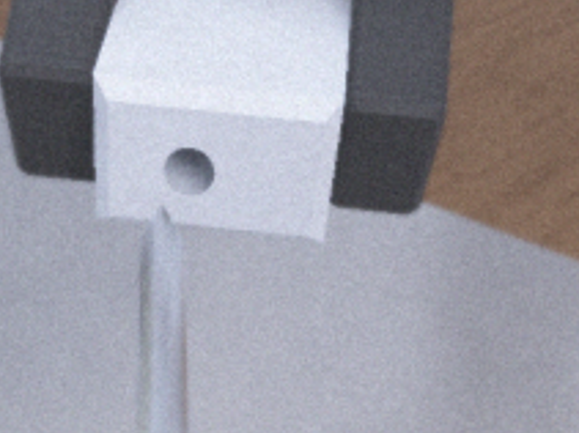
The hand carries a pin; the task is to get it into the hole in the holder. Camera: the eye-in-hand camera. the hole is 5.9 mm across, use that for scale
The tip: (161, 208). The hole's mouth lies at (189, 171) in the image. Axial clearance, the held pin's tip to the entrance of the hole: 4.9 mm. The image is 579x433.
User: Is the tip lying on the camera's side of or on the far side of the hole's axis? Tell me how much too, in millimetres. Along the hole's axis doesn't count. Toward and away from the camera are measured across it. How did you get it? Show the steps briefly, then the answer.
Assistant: Tip at (161, 208), hole at (189, 171)
Gap along the axis ≈ 4.9 mm
Pushed straight in, it lands at (167, 184)
Its miss has a component of 17.8 px away from the camera
Scale that way ≈ 7.92 px/mm
Offset = 17.8 / 7.92 = 2.2 mm
Final answer: Far side, 2.2 mm
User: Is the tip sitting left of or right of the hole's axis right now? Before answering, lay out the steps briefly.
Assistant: Tip at (161, 208), hole at (189, 171)
Gap along the axis ≈ 4.9 mm
Pushed straight in, it lands at (167, 184)
Its miss has a component of 18.8 px left
Scale that way ≈ 8.73 px/mm
Offset = 18.8 / 8.73 = 2.2 mm
Final answer: Left
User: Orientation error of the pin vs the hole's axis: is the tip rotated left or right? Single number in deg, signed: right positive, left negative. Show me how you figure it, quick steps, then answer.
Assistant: Tip at (161, 208)
30 mm back along its center line: (161, 380)
If it were straight, that would be at (122, 379)
The difference has a component of 38.9 px right
At about 10.29 px/mm, that's 38.9 / 10.29 = 3.8 mm
Its rear end leans asin(3.8 / 30) = 7° that way, so its tip points left
Final answer: -7
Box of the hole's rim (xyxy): [163, 147, 214, 195]
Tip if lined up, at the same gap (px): (184, 195)
